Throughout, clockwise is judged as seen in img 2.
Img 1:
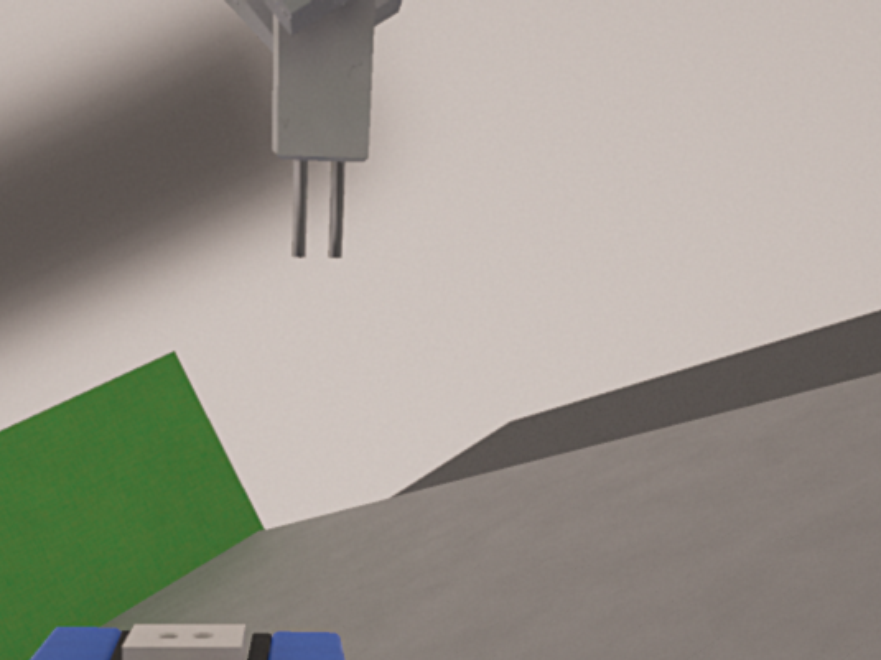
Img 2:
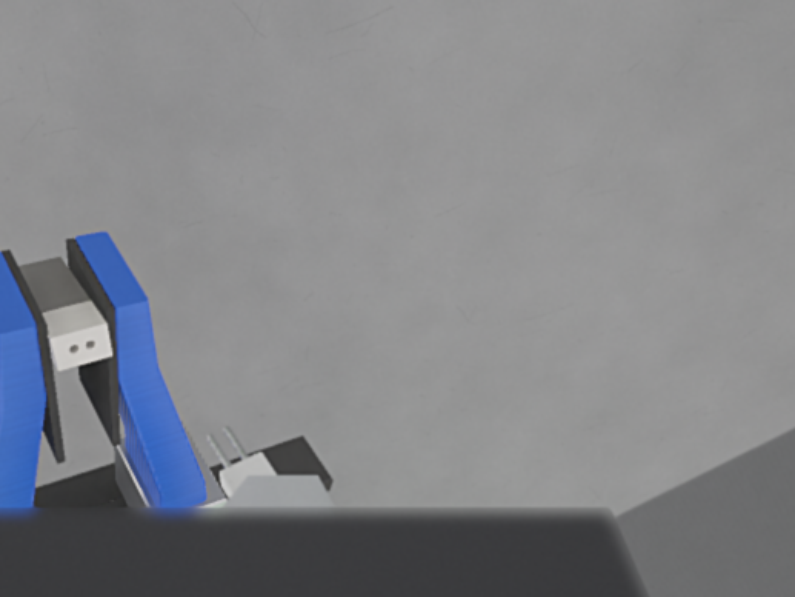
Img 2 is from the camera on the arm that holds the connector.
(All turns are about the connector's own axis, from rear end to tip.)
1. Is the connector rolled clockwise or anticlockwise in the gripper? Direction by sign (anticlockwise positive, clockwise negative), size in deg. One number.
+7
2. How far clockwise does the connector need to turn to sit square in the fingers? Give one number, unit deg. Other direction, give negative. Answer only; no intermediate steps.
+7
